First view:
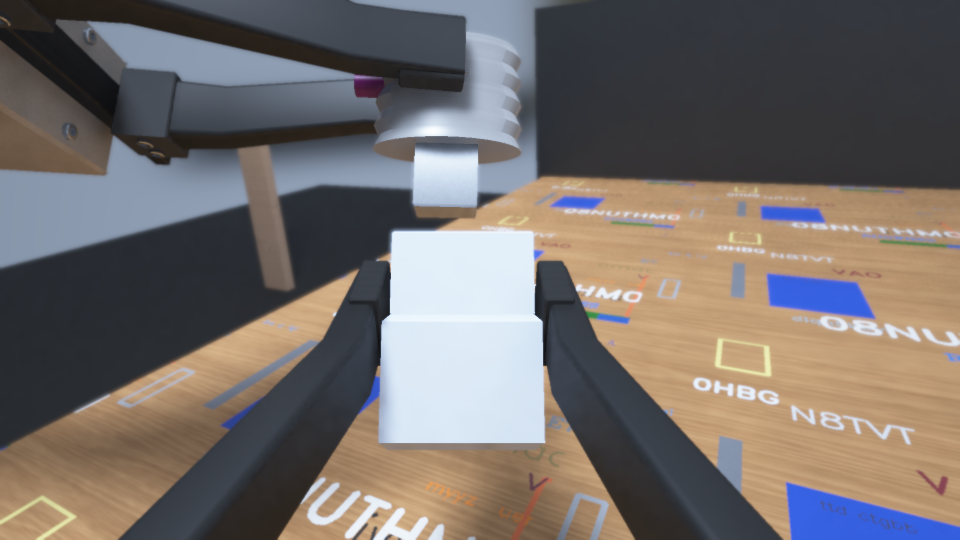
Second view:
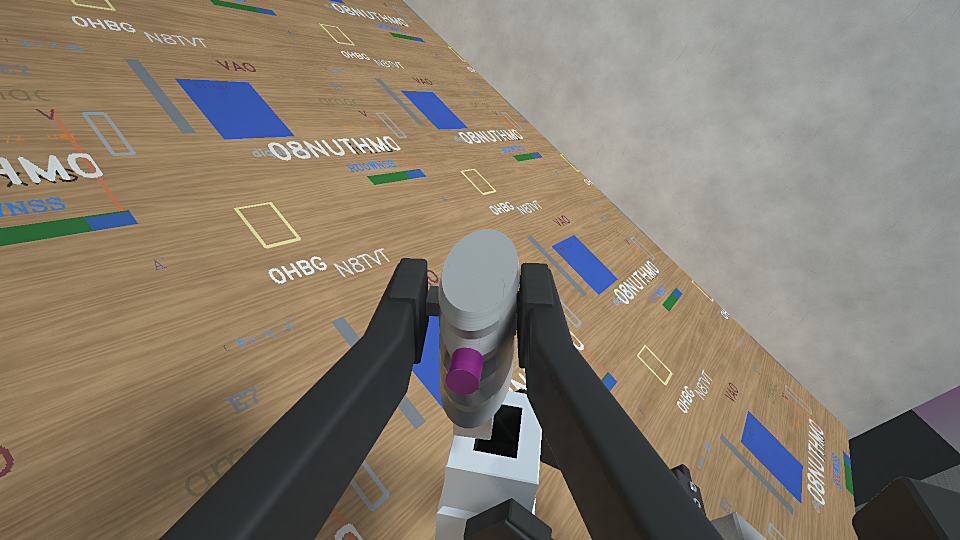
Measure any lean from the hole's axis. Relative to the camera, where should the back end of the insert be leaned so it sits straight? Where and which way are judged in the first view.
Toward the camera

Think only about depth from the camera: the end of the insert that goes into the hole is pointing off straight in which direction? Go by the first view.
Toward the camera

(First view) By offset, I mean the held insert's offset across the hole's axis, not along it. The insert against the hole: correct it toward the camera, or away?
toward the camera

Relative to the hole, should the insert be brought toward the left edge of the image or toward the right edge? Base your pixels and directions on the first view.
It should be brought toward the right edge.

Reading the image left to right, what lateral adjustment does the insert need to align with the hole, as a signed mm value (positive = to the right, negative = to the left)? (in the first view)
+5.1 mm

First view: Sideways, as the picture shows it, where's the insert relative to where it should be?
Too far left
